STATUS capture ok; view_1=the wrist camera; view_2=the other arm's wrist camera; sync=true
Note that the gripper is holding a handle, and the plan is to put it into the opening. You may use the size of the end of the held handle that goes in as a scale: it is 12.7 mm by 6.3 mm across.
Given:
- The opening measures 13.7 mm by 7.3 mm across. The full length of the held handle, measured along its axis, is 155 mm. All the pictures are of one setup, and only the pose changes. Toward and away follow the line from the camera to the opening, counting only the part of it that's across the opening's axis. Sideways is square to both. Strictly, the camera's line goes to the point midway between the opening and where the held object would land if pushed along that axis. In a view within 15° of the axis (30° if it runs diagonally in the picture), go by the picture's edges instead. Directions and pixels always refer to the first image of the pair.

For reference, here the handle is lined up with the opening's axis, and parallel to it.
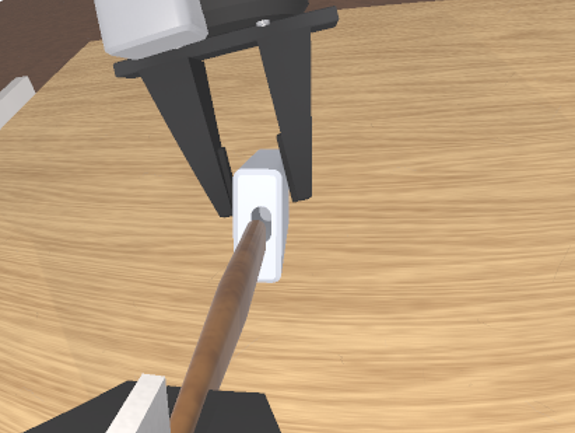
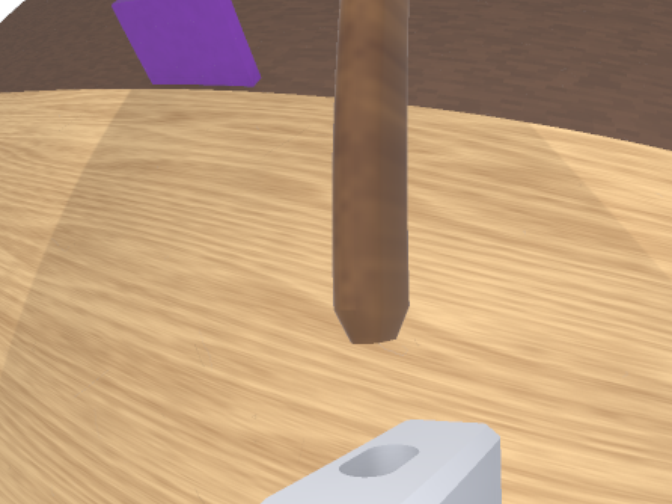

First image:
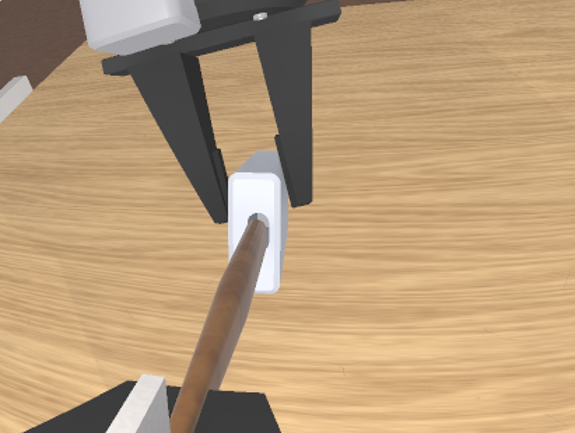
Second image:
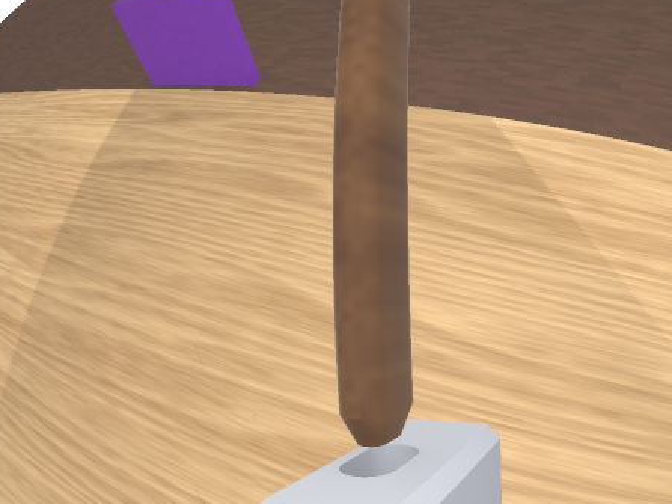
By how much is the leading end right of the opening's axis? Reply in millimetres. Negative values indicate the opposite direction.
0.1
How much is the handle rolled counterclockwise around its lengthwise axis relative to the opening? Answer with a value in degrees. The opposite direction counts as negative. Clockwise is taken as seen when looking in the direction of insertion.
0
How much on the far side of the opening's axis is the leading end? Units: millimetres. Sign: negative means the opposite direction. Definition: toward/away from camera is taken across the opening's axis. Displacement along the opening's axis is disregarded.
0.2
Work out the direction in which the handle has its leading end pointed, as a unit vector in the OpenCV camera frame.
[0.03, 0.01, 1.00]

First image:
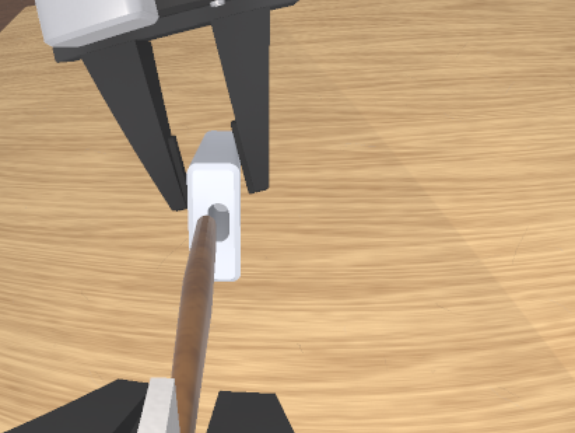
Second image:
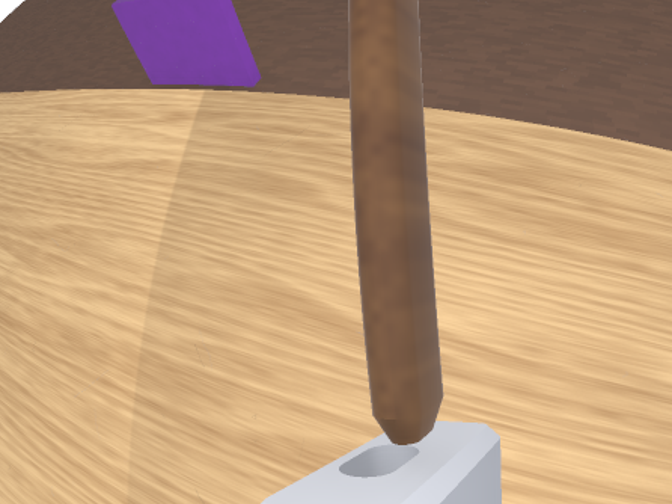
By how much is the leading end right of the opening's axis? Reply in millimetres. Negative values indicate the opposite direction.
-3.3
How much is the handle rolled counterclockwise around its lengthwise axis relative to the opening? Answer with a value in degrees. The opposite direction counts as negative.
0
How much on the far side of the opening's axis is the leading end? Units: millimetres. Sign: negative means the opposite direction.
2.5
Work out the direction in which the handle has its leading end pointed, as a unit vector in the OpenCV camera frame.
[-0.12, 0.00, 0.99]

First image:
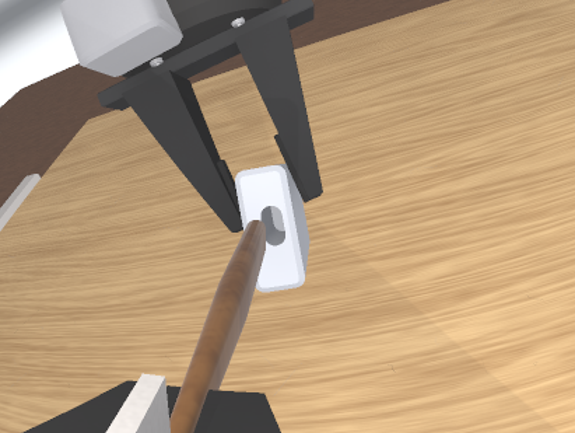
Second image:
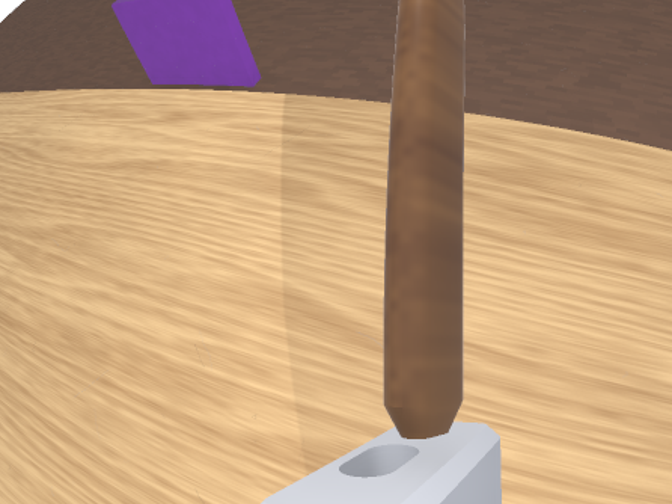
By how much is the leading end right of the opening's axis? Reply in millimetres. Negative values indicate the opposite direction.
-5.0
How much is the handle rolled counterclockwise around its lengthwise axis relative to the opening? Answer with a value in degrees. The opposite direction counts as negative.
-11
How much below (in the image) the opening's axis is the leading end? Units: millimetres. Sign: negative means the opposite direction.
2.9
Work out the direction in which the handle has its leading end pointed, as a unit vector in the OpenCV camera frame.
[0.03, 0.01, 1.00]

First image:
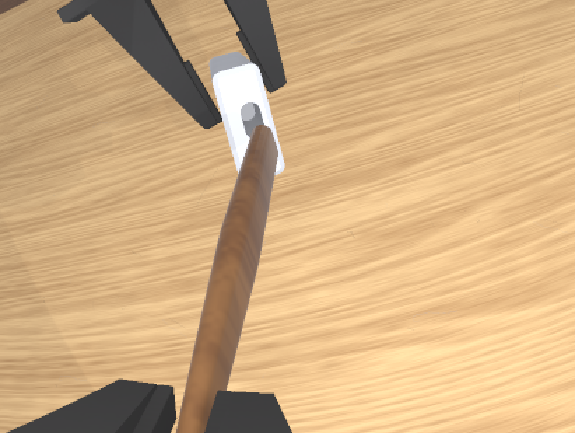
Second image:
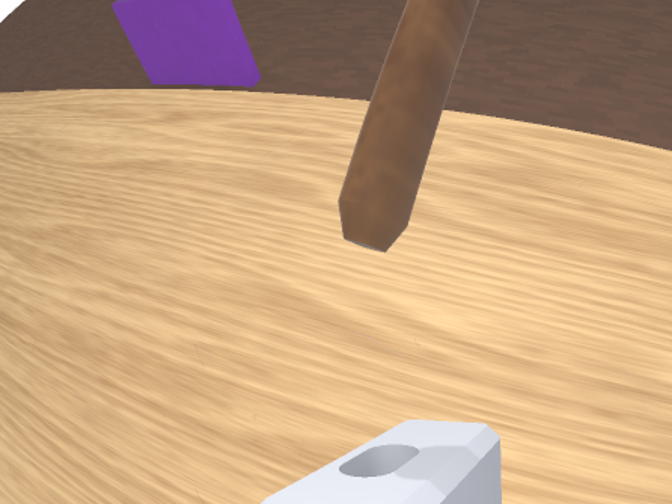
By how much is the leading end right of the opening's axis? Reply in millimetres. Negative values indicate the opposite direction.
1.6
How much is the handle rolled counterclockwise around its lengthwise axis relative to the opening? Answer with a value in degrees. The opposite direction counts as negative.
2
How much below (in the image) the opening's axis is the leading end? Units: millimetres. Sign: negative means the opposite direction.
0.5
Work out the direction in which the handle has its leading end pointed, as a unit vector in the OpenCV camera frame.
[0.06, -0.32, 0.94]

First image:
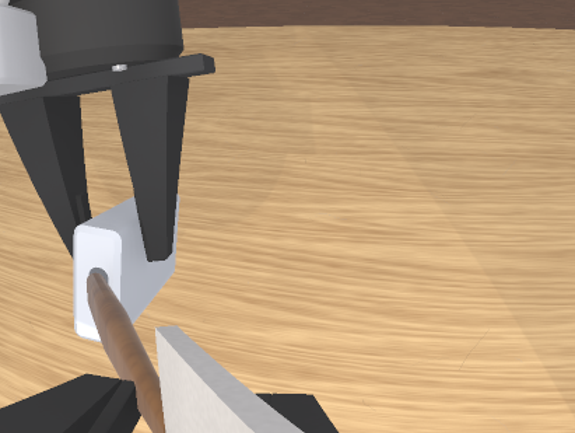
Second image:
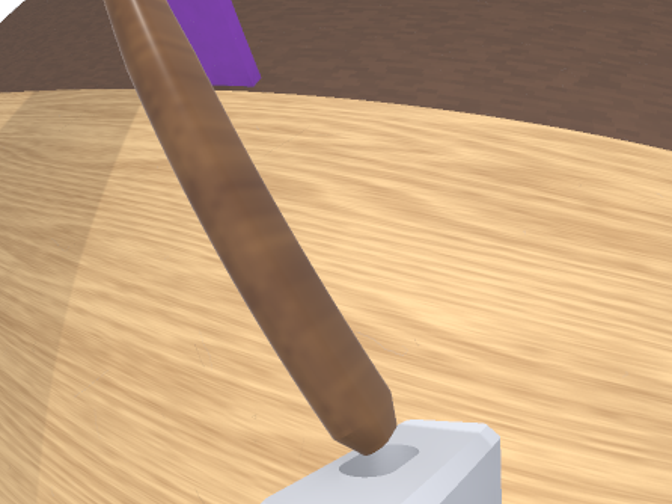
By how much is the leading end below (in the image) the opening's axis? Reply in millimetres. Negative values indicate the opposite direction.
0.3
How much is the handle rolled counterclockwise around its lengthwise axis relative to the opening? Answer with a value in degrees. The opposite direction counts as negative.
7
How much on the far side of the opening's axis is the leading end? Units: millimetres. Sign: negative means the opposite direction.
0.3
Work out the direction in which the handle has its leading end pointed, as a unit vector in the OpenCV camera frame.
[-0.44, 0.20, 0.87]
